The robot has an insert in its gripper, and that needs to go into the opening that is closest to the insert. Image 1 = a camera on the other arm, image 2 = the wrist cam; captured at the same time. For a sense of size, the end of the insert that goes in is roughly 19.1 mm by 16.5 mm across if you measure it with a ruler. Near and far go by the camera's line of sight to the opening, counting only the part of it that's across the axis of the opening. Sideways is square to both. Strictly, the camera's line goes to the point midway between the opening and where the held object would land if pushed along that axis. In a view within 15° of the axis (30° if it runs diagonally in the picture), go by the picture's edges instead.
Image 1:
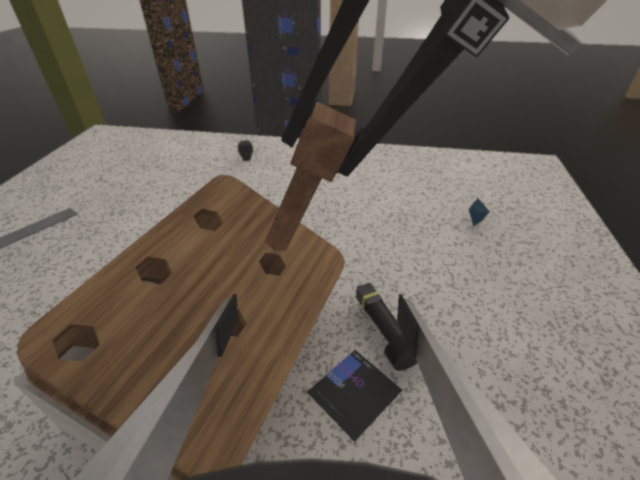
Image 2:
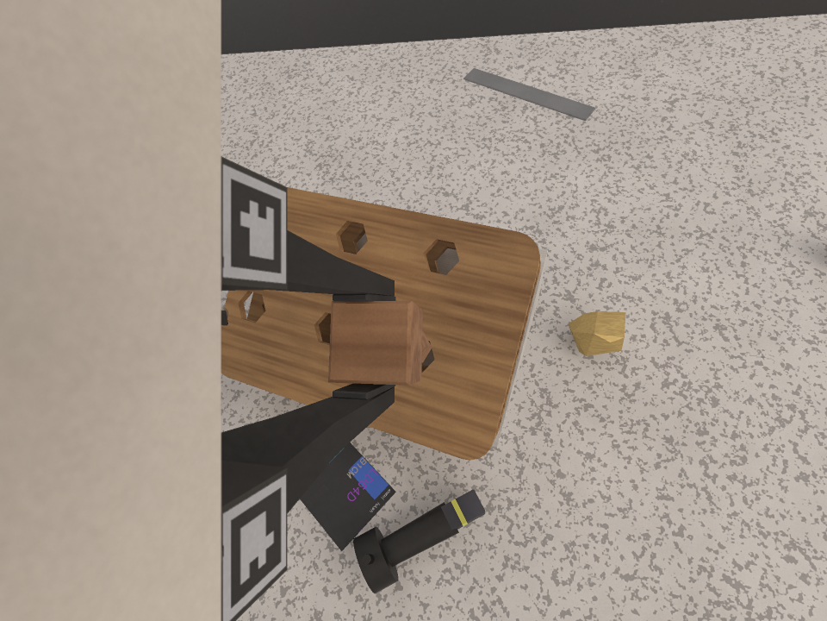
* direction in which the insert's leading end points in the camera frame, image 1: [-0.39, 0.69, 0.61]
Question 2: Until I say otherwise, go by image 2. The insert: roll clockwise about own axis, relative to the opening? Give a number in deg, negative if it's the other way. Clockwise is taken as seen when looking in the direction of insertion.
-14
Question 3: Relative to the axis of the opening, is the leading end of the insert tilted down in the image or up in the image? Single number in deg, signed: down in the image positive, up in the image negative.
2
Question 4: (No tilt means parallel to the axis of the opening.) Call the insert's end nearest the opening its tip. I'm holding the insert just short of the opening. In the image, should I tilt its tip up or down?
Up
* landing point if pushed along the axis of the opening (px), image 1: (267, 256)
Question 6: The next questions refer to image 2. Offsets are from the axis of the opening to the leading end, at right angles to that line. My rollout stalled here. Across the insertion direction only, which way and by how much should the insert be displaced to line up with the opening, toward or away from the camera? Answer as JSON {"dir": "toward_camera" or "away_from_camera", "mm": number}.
{"dir": "away_from_camera", "mm": 5}
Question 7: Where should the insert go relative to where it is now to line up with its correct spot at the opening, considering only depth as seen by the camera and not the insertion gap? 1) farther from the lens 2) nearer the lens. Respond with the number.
1
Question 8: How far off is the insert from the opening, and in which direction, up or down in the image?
4 mm up
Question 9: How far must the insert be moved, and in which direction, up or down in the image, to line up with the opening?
4 mm down
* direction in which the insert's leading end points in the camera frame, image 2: [0.15, 0.10, 0.98]
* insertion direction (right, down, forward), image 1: [-0.43, 0.57, 0.70]
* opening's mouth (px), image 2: (417, 354)
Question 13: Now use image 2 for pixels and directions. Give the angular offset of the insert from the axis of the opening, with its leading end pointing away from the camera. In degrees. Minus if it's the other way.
9
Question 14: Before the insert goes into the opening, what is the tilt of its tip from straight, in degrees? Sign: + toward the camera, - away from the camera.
-9°
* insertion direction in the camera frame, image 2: [0.28, 0.03, 0.96]
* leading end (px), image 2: (414, 347)
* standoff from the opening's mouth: 20 mm
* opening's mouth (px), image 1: (272, 263)
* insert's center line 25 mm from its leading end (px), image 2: (407, 346)
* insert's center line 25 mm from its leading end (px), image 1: (288, 217)
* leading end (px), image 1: (276, 242)
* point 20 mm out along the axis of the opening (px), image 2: (406, 356)
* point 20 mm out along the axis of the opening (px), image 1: (282, 249)
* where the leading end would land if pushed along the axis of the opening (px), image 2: (424, 345)
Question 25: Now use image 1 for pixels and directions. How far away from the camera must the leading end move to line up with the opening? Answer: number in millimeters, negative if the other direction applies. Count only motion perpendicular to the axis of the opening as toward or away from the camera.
-3
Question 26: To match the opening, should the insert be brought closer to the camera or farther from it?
Closer
